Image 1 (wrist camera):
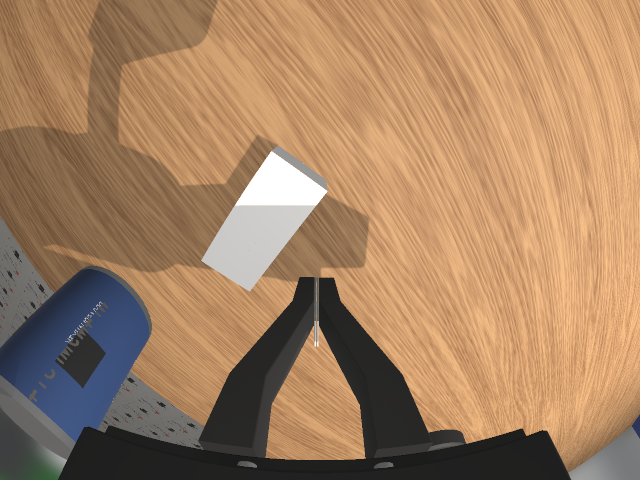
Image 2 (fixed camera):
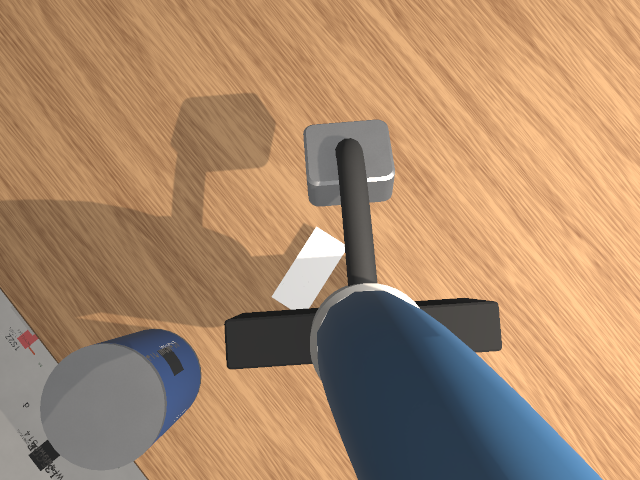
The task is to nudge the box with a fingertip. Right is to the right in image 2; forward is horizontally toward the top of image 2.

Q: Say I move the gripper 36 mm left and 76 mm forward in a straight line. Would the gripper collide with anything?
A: Yes
